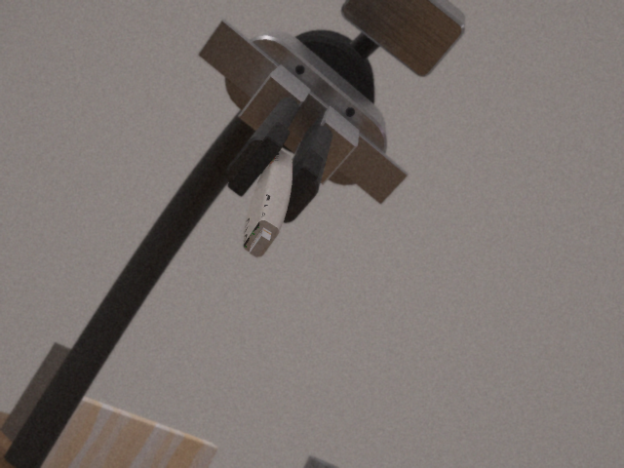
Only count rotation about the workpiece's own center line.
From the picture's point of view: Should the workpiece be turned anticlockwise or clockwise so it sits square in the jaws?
Clockwise
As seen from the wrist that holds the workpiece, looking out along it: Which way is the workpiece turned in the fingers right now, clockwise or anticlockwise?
Clockwise
